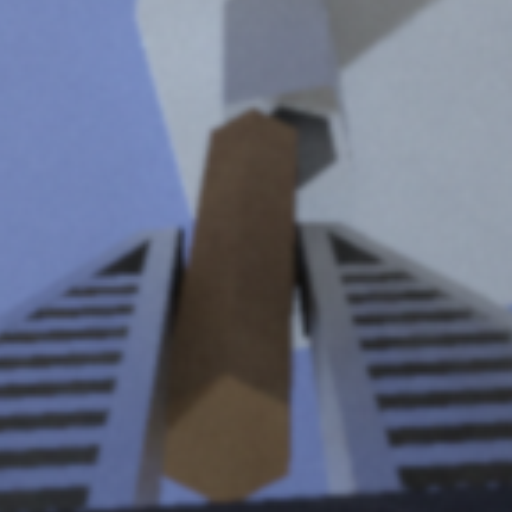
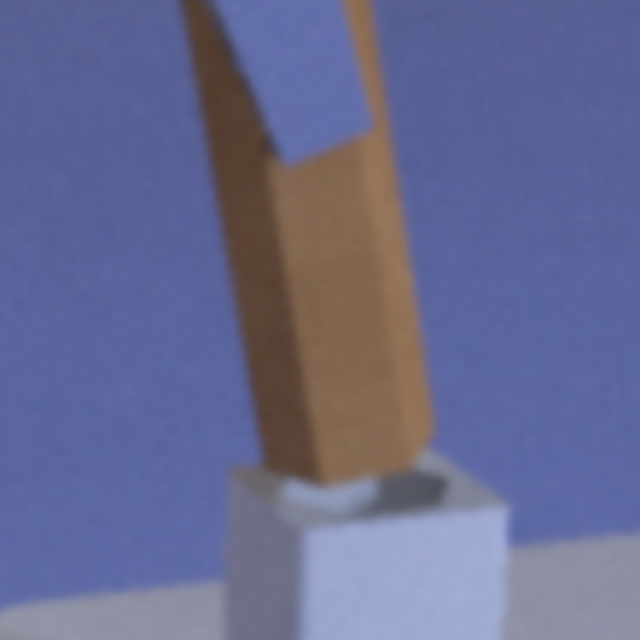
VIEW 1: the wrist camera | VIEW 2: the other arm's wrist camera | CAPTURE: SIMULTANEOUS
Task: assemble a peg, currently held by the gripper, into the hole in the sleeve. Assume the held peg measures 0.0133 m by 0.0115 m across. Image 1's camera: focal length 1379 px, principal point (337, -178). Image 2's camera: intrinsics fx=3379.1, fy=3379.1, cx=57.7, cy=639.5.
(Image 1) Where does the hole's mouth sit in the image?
(289, 148)
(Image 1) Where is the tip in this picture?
(254, 154)
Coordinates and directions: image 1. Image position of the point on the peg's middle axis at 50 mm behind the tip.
(232, 371)
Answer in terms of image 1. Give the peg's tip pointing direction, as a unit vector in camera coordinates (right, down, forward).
[-0.02, -0.19, 0.98]
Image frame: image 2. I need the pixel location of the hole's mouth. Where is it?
(365, 486)
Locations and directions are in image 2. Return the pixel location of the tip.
(349, 450)
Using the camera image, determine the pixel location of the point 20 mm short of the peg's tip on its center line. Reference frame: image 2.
(308, 201)
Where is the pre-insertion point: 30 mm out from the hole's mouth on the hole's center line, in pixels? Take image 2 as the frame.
(381, 101)
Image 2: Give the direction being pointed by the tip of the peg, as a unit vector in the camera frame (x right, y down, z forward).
[0.19, 0.88, 0.43]
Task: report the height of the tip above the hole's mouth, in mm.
4.6 mm
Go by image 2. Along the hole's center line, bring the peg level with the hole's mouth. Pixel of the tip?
(347, 508)
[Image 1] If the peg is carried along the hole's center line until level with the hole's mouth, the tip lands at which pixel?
(253, 134)
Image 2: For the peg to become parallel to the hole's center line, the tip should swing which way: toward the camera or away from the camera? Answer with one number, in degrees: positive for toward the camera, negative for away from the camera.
6
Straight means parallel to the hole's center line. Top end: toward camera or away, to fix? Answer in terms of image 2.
away
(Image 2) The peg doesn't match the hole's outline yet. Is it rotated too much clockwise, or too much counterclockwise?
It's rotated too much clockwise.
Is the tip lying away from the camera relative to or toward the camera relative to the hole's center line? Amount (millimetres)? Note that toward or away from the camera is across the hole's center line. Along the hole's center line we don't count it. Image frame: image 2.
toward, 5.4 mm
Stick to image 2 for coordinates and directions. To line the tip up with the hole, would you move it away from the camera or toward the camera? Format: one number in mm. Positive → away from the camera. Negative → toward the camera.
5.4
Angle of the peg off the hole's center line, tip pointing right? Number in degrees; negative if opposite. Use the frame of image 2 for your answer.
11
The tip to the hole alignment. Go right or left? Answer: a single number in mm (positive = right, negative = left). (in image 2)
1.3
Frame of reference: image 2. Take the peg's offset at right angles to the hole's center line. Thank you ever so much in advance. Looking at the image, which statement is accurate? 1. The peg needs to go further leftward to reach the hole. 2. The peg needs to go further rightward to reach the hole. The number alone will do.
2
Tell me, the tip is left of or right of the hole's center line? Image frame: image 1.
left
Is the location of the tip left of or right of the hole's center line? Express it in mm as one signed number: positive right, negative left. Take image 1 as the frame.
-4.8
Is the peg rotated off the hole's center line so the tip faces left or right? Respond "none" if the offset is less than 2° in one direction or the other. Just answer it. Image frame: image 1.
right
